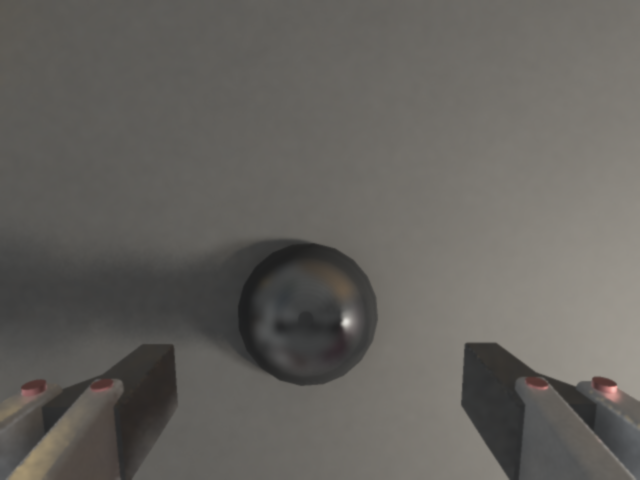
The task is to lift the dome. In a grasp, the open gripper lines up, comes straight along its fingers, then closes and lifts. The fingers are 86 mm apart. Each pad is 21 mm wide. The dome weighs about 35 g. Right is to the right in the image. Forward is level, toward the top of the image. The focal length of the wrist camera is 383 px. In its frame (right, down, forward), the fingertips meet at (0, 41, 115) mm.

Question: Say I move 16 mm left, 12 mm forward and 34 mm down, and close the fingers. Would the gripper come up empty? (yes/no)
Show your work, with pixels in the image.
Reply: Open fingertips: (169, 324) and (389, 323)
Their height above the table: 18 mm
Way in: clear.
The fingers overlap it by 12 mm from their tips.
They meet a corner or a slope.
That's too steep for friction to hold.
Answer: yes
